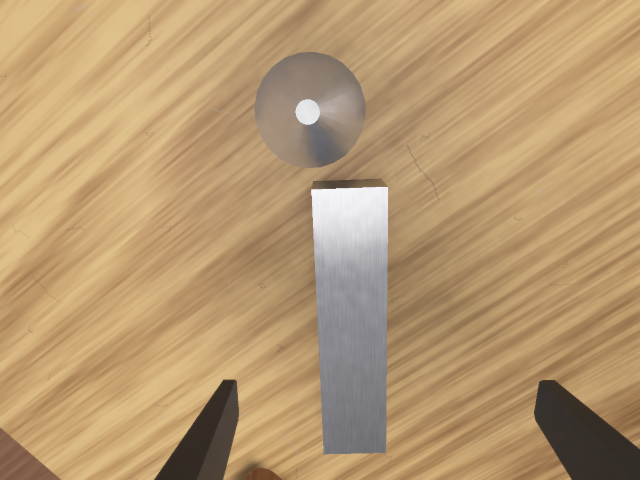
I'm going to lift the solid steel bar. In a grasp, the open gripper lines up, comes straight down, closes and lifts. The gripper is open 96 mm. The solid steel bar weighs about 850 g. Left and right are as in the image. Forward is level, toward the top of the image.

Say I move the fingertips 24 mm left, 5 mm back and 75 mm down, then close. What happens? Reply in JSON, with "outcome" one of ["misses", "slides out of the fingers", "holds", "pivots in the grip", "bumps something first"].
{"outcome": "holds"}
